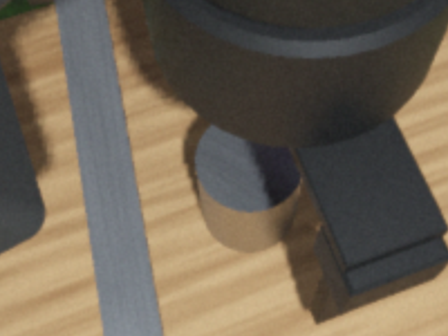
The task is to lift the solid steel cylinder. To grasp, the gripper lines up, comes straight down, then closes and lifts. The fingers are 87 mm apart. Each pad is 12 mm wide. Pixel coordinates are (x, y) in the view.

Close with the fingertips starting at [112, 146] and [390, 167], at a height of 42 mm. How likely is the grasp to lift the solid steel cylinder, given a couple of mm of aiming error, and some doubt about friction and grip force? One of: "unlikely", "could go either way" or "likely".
could go either way
